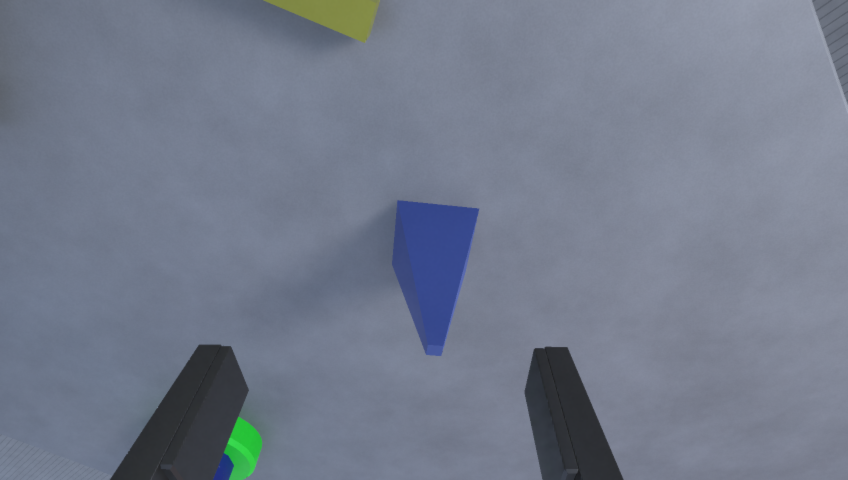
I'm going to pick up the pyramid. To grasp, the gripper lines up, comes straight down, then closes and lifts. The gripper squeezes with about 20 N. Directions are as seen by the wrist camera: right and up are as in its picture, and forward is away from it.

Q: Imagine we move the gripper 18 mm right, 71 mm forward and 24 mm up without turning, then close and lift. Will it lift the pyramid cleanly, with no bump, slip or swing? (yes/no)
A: no

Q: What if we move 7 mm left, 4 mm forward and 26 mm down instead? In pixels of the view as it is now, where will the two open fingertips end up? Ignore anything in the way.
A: (220, 471) and (493, 474)

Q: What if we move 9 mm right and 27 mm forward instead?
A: (313, 339) and (535, 340)

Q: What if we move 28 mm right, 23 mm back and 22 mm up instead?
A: (348, 279) and (729, 281)

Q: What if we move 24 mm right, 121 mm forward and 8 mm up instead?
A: (390, 280) and (516, 280)
